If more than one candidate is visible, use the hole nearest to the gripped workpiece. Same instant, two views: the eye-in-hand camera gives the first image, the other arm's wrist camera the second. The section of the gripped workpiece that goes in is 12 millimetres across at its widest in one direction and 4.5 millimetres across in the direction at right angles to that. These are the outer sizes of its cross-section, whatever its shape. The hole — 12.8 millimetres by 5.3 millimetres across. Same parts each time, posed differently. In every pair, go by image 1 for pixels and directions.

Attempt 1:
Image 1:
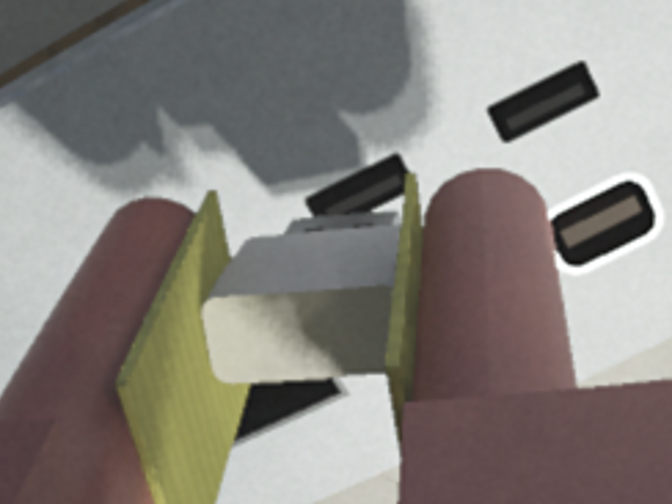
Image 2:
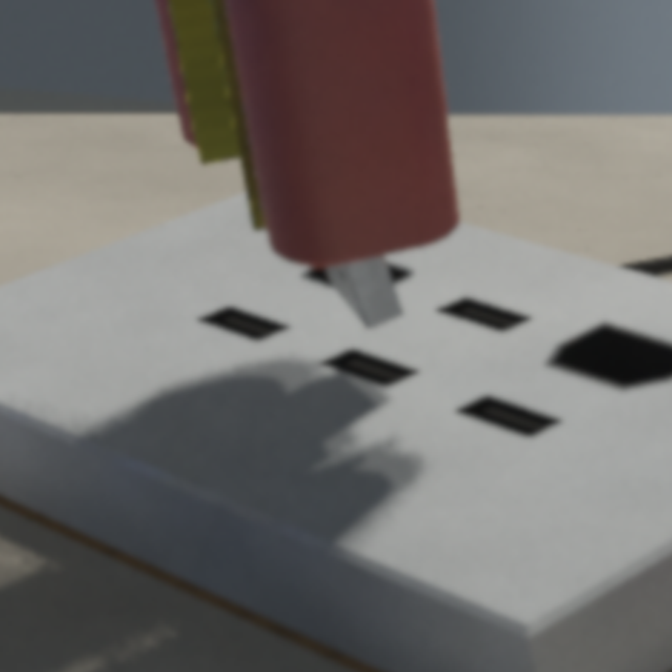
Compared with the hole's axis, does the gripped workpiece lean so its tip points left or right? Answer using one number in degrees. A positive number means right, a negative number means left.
7
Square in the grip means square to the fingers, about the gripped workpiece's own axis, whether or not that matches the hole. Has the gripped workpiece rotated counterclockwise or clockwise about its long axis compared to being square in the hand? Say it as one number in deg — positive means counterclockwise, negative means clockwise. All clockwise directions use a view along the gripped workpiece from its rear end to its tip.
0
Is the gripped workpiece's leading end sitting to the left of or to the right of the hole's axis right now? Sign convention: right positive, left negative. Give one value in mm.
-1.5
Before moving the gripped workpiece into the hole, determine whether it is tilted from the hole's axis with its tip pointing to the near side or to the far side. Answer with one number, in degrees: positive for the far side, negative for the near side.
7
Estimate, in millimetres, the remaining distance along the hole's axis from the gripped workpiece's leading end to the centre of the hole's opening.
8.3 mm

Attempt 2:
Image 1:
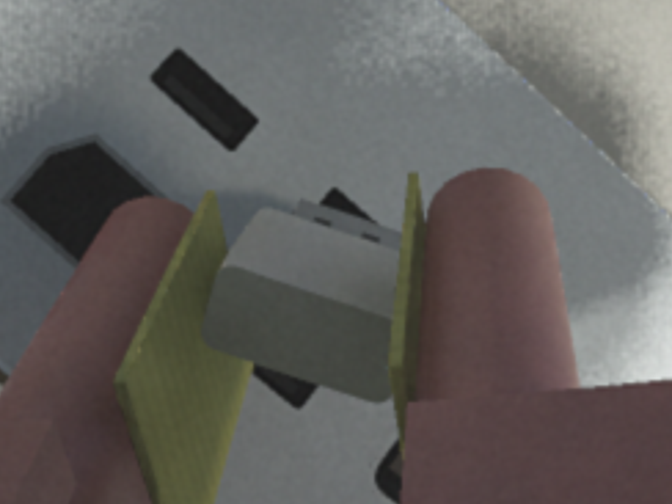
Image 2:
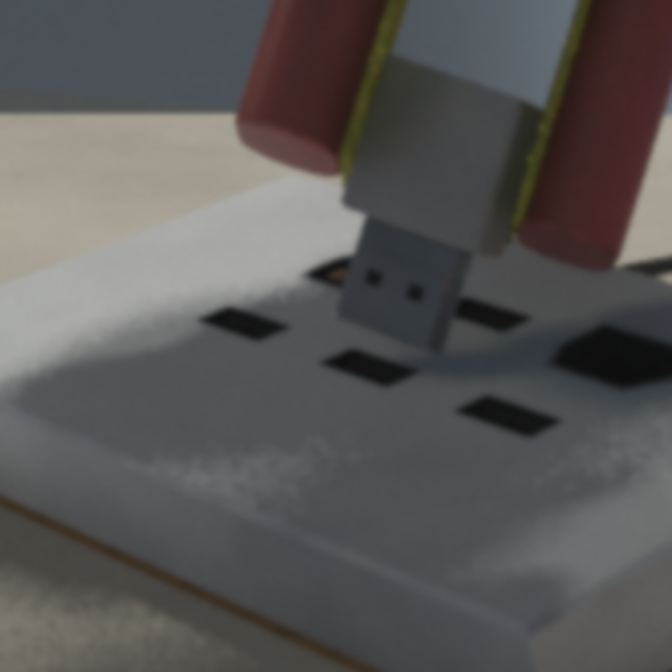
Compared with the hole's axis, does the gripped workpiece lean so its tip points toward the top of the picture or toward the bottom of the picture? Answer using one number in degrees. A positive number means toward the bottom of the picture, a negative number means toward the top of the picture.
-13
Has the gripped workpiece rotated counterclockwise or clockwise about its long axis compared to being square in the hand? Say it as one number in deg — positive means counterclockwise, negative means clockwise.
-24
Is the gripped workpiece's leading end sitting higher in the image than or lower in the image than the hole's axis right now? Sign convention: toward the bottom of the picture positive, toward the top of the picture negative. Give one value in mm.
-1.1
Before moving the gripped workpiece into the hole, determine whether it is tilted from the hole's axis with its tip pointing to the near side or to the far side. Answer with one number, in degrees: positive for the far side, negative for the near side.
31
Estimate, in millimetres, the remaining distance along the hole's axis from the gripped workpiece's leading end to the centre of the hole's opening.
3.8 mm
